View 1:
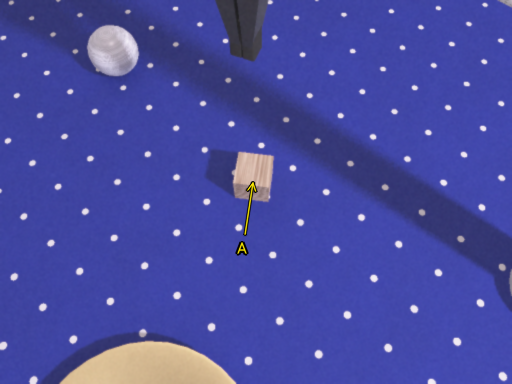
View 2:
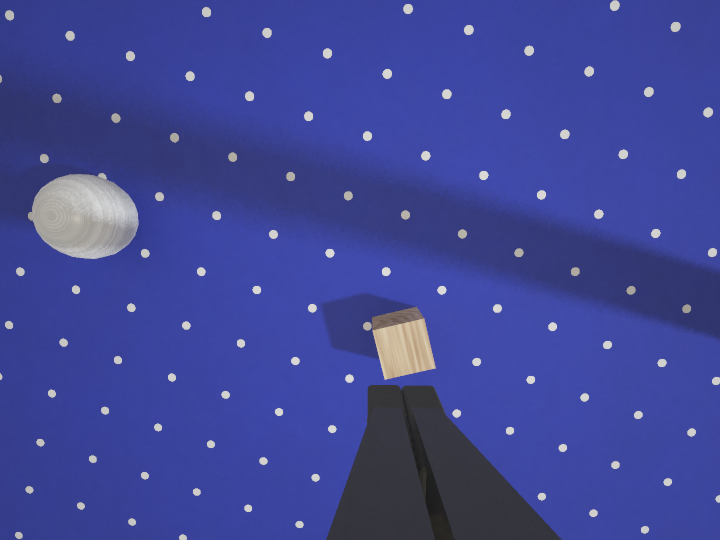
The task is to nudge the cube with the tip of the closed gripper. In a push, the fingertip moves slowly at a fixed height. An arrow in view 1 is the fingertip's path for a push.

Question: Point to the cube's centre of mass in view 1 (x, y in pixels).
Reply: [253, 177]
